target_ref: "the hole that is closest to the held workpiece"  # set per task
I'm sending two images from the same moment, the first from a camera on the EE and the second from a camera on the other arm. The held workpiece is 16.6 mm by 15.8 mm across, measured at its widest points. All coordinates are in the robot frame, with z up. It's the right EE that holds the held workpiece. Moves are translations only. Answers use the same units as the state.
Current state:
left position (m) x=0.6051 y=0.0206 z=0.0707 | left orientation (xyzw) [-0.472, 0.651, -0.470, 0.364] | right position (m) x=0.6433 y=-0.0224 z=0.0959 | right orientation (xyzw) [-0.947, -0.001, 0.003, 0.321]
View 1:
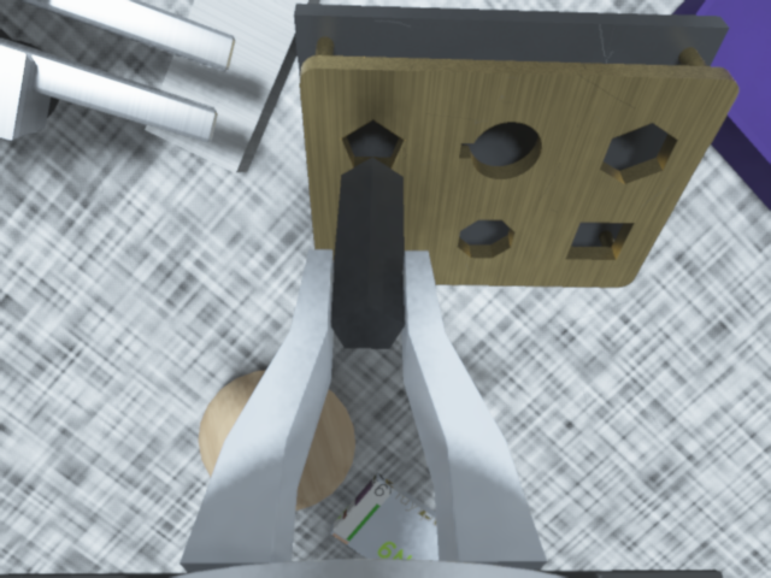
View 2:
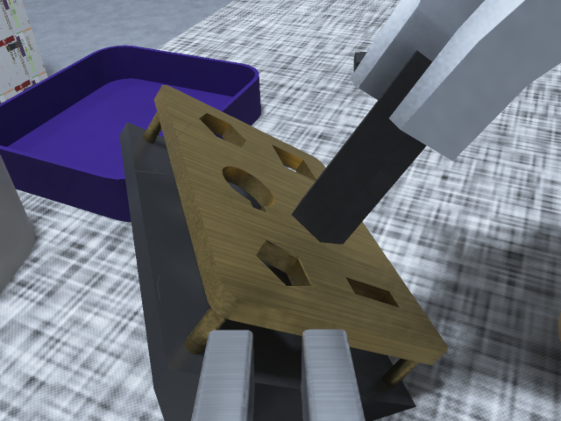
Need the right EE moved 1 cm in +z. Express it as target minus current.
x=0.0000 y=0.0000 z=0.0100
